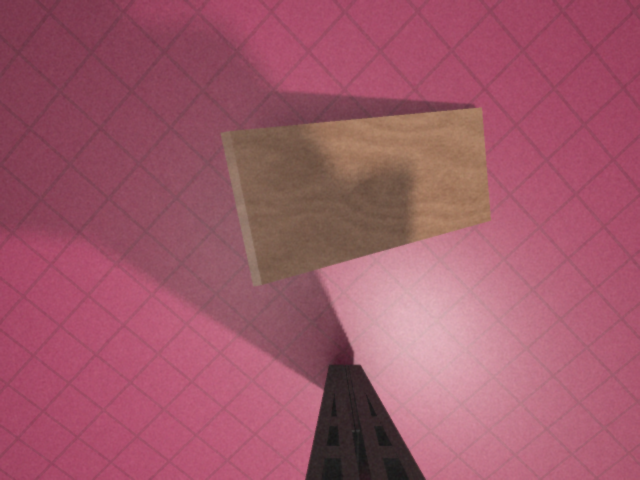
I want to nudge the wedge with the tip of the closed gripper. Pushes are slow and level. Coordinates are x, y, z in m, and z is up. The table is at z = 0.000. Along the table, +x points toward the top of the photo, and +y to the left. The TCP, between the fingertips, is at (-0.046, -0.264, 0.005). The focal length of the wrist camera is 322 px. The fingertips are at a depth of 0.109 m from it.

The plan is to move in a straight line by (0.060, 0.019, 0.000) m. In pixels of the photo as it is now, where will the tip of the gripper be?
(285, 206)

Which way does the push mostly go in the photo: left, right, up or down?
up

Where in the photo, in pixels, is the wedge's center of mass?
(343, 191)

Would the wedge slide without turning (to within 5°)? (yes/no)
no
